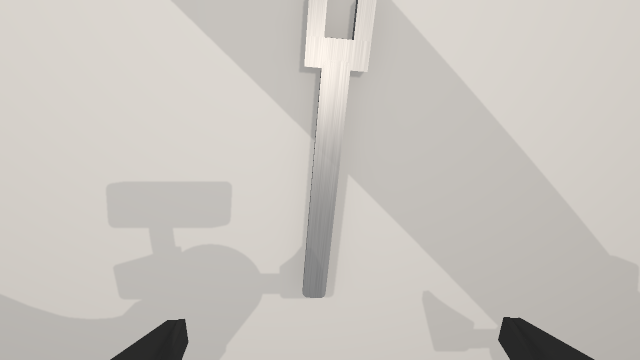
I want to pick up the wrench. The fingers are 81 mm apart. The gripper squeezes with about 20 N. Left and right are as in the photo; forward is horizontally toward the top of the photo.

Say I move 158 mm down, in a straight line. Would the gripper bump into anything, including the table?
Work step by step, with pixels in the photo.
Path of the gripper's tip: (345, 328) to (323, 150)
Height above the table: 167 mm to 9 mm
Nothing is in the way.
Answer: No.
